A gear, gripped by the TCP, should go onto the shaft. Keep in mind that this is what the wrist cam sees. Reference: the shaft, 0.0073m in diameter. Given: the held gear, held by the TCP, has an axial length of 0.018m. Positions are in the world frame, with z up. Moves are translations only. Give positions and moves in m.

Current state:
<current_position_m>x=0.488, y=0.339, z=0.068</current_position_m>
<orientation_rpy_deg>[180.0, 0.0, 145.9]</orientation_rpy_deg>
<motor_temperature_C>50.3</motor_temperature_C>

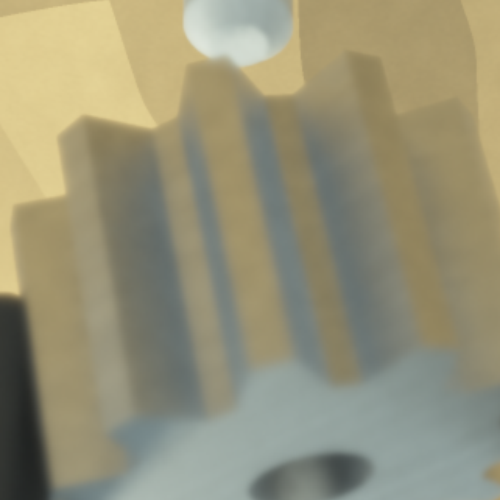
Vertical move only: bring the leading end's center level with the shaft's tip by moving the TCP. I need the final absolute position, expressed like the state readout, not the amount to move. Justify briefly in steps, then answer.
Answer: Now at x=0.488, y=0.339, z=0.068
Move by x=0.000, y=0.000, z=-0.013
x: 0.488 + 0.000 = 0.488
y: 0.339 + 0.000 = 0.339
z: 0.068 - 0.013 = 0.055
=> x=0.488, y=0.339, z=0.055

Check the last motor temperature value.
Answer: 50.3 C

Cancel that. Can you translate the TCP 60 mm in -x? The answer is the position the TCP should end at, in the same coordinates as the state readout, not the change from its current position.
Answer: x=0.428, y=0.339, z=0.068
